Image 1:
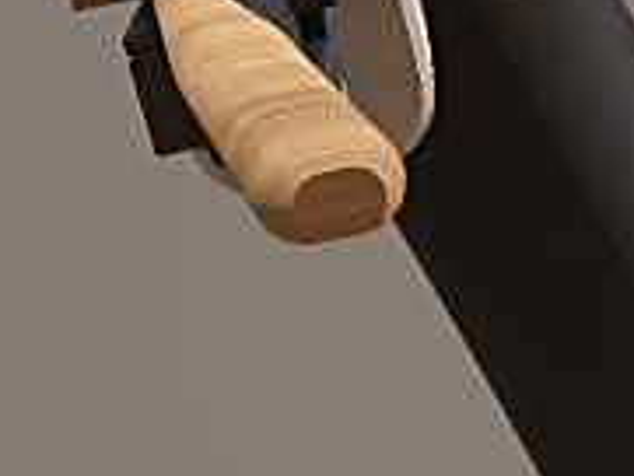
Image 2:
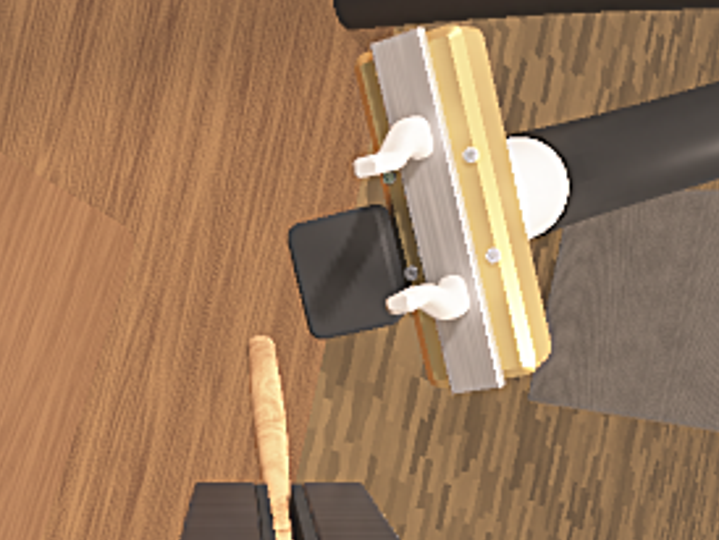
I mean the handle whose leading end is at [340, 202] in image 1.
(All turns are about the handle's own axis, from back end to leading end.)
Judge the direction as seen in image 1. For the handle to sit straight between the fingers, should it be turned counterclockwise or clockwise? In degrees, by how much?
5° counterclockwise

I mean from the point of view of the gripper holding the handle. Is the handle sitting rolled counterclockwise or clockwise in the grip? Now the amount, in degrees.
5° counterclockwise

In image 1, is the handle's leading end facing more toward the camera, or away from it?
toward

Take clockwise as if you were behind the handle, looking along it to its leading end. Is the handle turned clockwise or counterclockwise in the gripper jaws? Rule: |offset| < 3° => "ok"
counterclockwise
